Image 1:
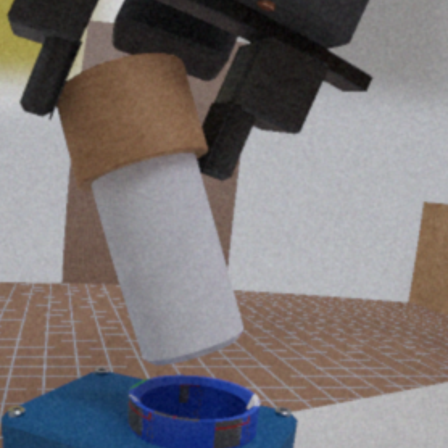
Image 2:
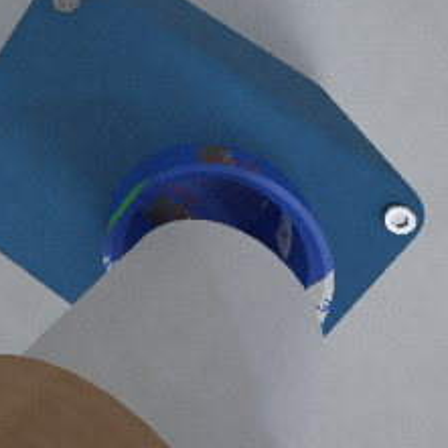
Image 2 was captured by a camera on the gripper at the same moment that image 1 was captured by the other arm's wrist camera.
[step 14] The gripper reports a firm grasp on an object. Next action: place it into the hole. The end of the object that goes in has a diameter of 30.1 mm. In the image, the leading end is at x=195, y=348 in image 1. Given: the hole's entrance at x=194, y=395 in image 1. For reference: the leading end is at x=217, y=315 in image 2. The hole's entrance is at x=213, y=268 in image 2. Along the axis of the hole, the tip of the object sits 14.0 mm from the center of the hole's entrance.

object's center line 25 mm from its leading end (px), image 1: x=170, y=264
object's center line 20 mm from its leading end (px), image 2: x=177, y=383
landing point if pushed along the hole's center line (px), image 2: x=208, y=263
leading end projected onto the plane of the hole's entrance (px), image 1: x=191, y=394
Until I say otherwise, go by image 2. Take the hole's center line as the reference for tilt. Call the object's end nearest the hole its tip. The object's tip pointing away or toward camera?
away
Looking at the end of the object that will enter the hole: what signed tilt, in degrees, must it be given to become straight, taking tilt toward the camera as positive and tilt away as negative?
12°
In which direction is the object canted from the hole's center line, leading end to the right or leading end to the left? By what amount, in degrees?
19° right
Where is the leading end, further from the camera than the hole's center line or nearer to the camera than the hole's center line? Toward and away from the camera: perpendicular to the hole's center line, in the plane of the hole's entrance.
nearer
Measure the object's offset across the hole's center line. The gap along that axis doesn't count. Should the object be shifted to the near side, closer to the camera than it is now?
No
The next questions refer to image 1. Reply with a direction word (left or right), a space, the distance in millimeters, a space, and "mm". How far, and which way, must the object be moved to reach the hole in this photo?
right 1.1 mm
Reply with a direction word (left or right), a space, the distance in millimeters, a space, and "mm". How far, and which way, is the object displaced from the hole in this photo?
left 1.1 mm
